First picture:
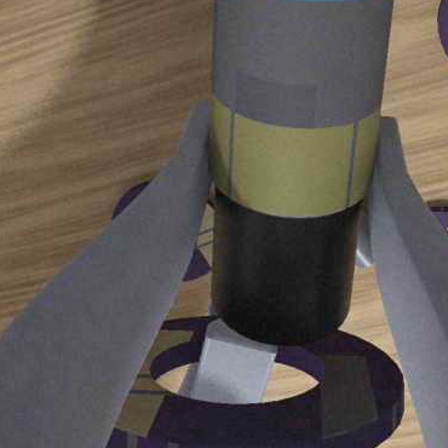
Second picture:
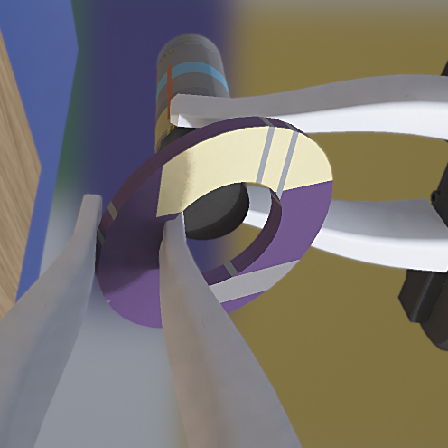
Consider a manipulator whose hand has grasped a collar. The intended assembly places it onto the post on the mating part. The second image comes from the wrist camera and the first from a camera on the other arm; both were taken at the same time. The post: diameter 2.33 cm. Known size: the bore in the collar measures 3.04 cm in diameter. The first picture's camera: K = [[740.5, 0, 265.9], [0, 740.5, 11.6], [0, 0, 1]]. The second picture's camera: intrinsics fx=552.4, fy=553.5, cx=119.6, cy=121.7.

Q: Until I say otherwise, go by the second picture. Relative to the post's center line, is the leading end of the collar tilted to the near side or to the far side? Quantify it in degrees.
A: 9° to the near side

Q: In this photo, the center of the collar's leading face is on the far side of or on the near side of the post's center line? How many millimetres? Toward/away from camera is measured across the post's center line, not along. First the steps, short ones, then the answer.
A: The second picture: leading end at [212, 224], post at [203, 204]
The first picture: leading end at [237, 366], post at [280, 293]
Let g be the gap along the axis, d the offset away from the second picture's camera, and s the offset to the right in the second picture
s ≈ 1.7 mm
In the second picture it looks 4.6 mm out along the axis: 0.6 g + 0.8 d - 0.01 s = 4.6
In the first picture it looks -6.5 mm across the axis (right is positive): 0.98 d - 0.22 s = -6.5
Solving: g = 16.0 mm, d = -6.3 mm
Final answer: 6.3 mm to the near side

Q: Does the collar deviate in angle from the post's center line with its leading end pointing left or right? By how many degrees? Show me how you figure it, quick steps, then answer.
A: Leading end at [212, 224]
10 mm back along its center line: [235, 256]
If it were straight, that would be at [216, 255]
The difference has a component of 18.9 px right
At about 4.81 px/mm, that's 18.9 / 4.81 = 3.9 mm
Its rear end leans asin(3.9 / 10) = 23° that way, so its leading end points left
Final answer: 23° left
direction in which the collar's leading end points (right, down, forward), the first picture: [0.02, -1.00, 0.09]
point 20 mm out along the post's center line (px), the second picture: [208, 258]
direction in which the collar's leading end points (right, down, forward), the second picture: [-0.35, -0.52, 0.78]
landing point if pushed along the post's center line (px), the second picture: [207, 184]
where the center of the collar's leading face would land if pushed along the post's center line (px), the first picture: [241, 290]
